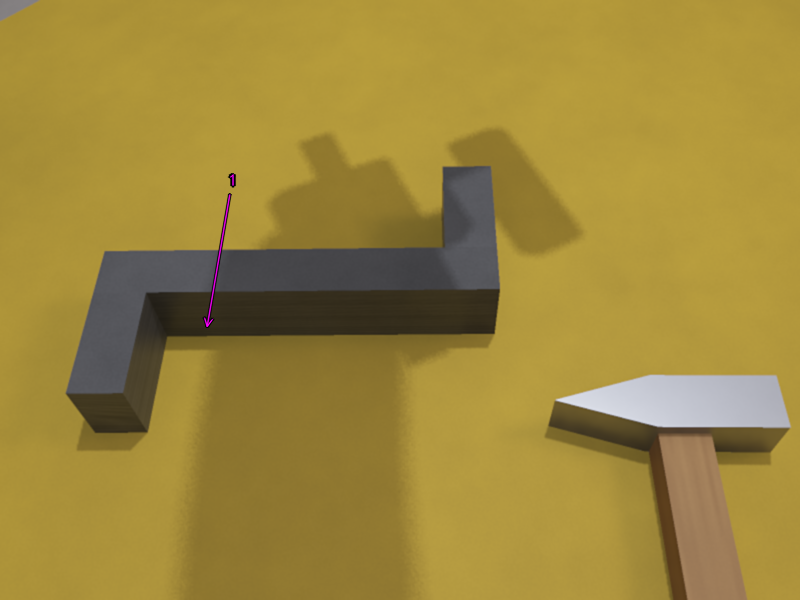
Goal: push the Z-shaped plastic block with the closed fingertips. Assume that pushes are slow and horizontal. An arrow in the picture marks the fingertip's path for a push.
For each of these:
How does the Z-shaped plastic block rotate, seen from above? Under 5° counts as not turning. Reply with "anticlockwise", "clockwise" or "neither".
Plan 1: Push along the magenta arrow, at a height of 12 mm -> anticlockwise
